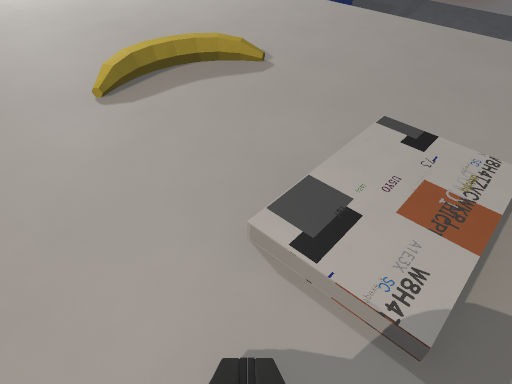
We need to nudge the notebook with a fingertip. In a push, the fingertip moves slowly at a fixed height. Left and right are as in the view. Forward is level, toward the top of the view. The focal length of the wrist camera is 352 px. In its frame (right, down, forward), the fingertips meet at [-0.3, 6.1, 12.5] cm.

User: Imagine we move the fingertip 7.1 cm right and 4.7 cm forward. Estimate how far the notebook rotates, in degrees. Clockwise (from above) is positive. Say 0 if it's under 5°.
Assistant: -15

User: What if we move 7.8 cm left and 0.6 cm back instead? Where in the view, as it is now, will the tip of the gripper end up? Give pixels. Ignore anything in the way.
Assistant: [16, 383]

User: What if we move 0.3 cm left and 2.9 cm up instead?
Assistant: [237, 325]
